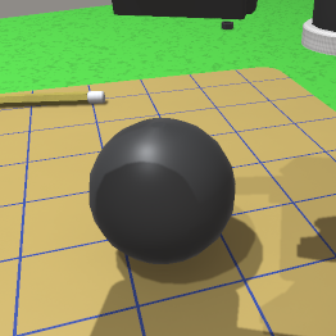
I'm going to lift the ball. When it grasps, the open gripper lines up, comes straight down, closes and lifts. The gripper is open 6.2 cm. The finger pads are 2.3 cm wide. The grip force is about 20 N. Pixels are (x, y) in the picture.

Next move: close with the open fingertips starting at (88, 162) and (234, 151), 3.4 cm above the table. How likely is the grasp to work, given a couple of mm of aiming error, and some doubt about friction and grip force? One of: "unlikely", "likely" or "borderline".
likely
